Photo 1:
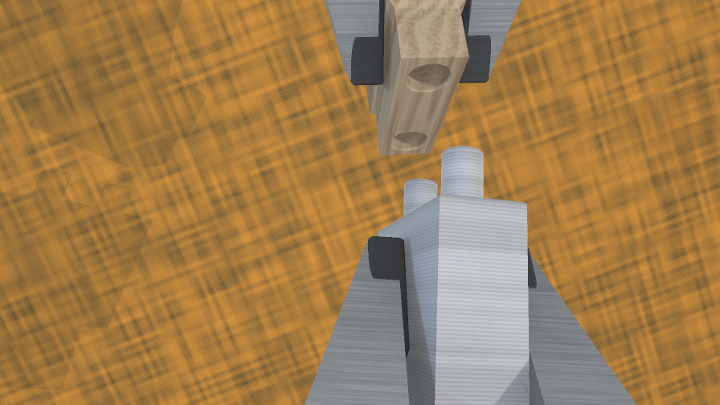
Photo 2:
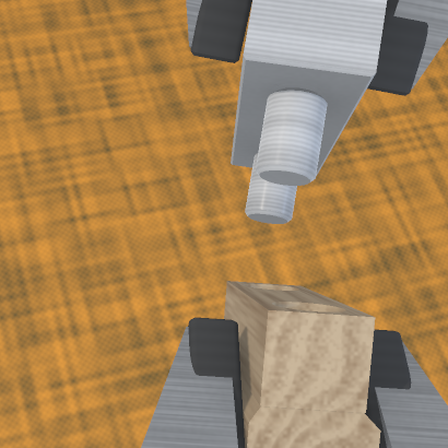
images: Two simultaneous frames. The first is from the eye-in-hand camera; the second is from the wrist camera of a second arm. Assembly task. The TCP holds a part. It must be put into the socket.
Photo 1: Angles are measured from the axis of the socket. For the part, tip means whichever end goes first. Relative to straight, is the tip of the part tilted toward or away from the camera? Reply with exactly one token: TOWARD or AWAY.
TOWARD
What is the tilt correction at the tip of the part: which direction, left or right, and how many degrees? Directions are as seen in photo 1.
Left, 9.2°
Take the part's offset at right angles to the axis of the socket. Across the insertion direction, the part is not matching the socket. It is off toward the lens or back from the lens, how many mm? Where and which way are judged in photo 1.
Back from the lens, 0.8 mm.
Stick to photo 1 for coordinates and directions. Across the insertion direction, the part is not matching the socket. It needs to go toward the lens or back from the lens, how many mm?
Toward the lens, 0.8 mm.
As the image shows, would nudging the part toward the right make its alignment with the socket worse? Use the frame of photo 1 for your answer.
Yes
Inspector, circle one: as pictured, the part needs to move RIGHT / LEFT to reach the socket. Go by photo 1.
Left
